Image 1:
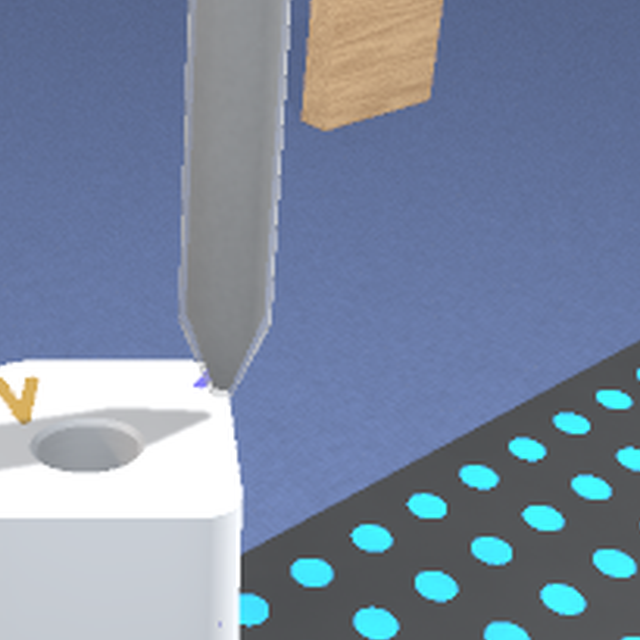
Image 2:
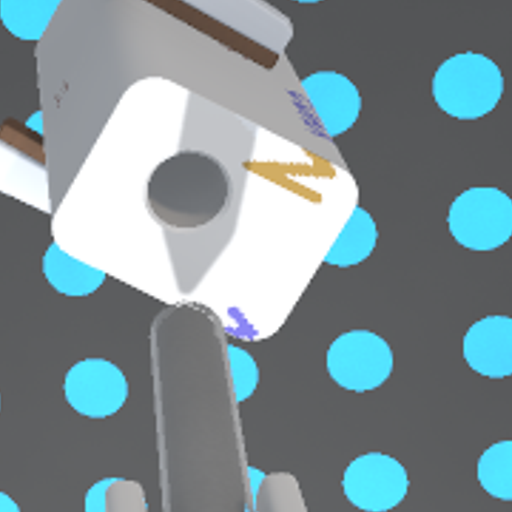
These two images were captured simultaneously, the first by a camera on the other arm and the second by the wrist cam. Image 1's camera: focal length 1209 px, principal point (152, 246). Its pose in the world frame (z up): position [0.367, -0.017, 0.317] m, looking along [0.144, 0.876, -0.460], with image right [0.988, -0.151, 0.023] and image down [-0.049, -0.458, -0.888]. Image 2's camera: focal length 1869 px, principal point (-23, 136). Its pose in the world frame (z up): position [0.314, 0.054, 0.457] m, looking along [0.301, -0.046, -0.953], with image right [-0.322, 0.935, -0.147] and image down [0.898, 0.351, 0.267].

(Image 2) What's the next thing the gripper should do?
Tilt the gripped tube's back end 3 degrees to the right, pivoting on its leading end. Shift the gripped tube 0.38 cm to the right and 1.30 cm toward the viewer. Then slide it straight in.
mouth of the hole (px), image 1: (87, 444)
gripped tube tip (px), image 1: (221, 393)
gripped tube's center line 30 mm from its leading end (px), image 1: (236, 74)
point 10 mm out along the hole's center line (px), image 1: (85, 339)
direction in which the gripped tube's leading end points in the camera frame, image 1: [-0.02, 0.93, 0.37]
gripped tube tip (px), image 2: (184, 308)
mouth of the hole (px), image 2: (187, 192)
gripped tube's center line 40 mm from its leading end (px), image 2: (204, 477)
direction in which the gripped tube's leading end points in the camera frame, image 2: [0.06, -0.31, 0.95]
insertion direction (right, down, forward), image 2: [0.01, -0.32, 0.95]
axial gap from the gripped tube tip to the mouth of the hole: 0.20 cm
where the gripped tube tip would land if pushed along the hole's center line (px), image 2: (182, 301)
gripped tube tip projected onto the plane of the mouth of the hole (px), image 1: (221, 412)
